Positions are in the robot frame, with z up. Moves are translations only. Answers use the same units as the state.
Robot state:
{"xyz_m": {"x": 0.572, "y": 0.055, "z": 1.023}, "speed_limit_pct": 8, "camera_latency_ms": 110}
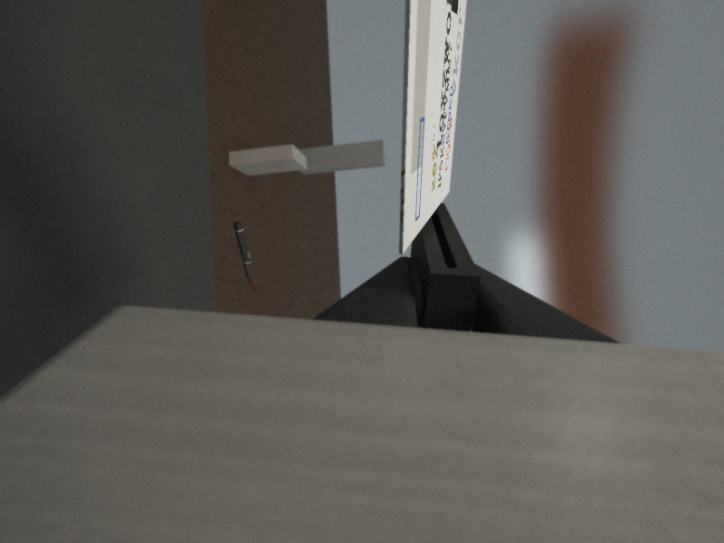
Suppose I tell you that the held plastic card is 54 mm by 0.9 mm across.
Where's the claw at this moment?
{"x": 0.572, "y": 0.055, "z": 1.023}
